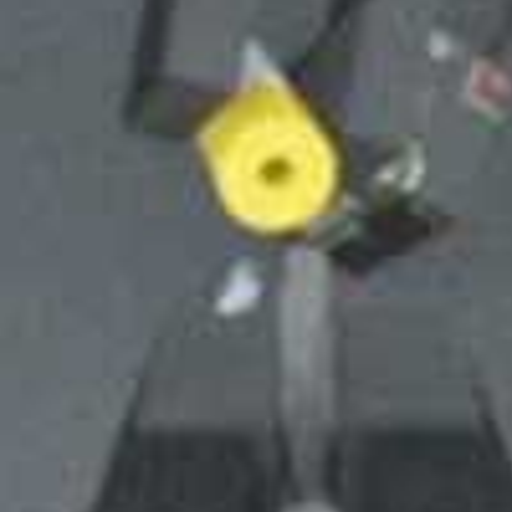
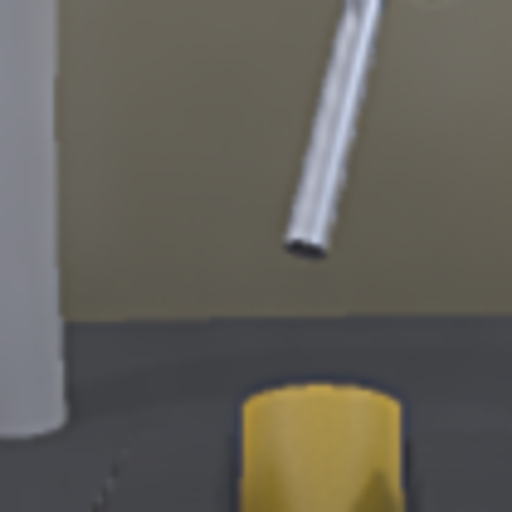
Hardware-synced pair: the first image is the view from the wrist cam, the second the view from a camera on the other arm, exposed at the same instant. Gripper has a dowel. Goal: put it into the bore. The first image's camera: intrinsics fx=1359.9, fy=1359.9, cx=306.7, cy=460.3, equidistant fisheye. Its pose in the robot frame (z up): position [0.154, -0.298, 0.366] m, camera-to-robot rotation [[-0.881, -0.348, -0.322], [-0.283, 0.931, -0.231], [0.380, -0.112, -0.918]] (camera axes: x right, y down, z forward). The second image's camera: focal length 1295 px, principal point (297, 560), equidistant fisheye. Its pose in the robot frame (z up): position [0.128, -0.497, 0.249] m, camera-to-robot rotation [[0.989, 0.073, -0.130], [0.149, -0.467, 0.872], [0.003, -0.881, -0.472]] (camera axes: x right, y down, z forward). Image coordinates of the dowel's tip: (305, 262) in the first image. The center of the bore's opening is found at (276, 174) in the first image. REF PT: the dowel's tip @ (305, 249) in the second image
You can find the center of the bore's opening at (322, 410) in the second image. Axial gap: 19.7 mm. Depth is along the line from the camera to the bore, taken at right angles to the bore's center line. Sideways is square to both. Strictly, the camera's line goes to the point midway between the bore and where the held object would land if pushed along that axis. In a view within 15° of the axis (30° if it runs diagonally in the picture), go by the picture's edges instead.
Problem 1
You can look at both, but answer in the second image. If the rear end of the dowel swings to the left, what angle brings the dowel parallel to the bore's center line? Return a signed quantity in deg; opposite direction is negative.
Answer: 12

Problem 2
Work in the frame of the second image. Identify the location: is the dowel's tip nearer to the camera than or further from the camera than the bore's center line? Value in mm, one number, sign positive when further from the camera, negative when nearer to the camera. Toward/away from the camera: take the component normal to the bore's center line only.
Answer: 4.6

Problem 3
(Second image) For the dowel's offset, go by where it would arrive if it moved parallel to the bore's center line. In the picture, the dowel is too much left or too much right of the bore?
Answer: Too much left

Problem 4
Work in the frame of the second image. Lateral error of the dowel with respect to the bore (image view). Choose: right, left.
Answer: Left
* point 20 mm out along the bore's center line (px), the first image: (305, 227)
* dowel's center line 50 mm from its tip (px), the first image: (308, 443)
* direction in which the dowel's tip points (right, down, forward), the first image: [-0.01, -0.46, 0.89]
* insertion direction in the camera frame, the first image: [-0.20, -0.52, 0.83]
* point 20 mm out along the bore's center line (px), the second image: (322, 230)
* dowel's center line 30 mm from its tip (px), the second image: (359, 28)
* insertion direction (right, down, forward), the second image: [-0.01, 0.98, -0.18]
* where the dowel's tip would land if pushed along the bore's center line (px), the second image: (304, 422)
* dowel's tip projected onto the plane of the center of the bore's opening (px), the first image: (277, 207)
